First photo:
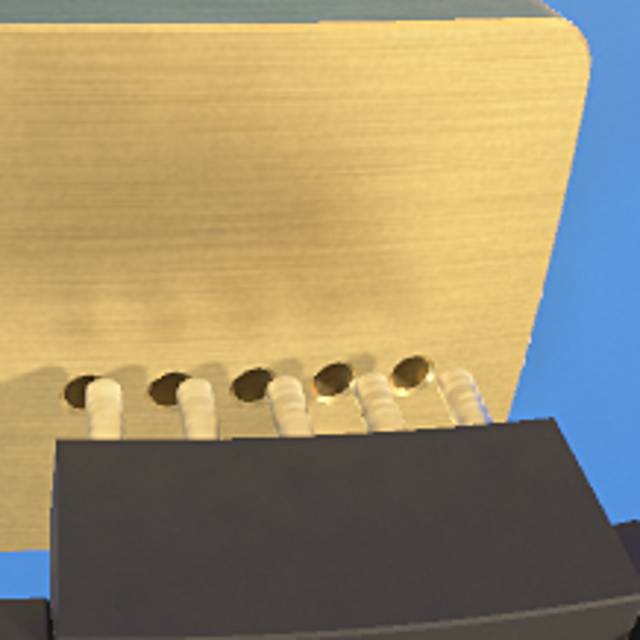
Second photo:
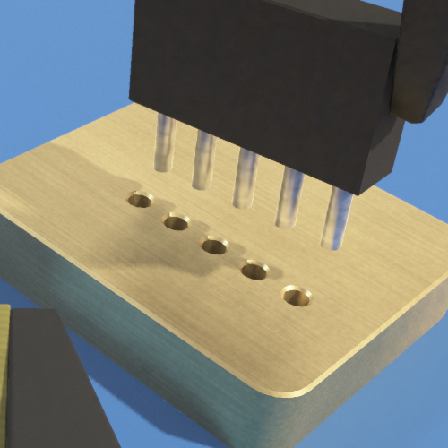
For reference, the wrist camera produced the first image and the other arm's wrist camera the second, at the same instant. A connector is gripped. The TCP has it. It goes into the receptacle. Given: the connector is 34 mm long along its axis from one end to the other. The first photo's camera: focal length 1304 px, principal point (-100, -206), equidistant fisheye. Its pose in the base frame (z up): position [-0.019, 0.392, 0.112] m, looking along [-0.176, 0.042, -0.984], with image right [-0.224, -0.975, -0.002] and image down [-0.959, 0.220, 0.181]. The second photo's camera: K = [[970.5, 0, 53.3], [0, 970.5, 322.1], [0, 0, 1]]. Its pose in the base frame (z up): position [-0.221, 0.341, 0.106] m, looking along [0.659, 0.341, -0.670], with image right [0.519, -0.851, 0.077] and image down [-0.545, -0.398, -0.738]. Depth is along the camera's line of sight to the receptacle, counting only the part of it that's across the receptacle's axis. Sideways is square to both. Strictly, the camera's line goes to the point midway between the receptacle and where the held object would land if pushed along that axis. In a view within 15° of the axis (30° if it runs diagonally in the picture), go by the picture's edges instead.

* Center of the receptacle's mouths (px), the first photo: (254, 388)
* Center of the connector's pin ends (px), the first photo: (283, 390)
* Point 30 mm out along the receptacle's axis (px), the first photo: (342, 609)
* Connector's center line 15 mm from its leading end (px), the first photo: (312, 498)
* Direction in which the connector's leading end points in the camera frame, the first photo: [0.09, -0.18, 0.98]
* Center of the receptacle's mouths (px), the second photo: (214, 245)
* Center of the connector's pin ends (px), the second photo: (241, 204)
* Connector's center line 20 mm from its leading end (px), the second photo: (259, 85)
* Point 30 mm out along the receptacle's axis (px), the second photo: (255, 73)
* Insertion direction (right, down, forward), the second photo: [-0.08, 0.74, 0.67]
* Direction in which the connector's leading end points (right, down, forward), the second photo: [-0.01, 0.78, 0.63]
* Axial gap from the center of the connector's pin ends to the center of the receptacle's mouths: 6 mm
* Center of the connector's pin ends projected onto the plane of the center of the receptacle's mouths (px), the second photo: (233, 236)
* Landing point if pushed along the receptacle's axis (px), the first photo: (266, 350)

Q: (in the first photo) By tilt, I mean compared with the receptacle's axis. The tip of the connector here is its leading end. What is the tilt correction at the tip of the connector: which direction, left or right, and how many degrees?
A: Left, 5°

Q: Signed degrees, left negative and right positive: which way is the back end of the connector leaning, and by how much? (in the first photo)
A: -5°

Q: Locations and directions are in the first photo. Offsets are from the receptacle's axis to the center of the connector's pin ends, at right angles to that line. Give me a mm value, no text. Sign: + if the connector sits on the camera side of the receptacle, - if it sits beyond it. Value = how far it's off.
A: 4
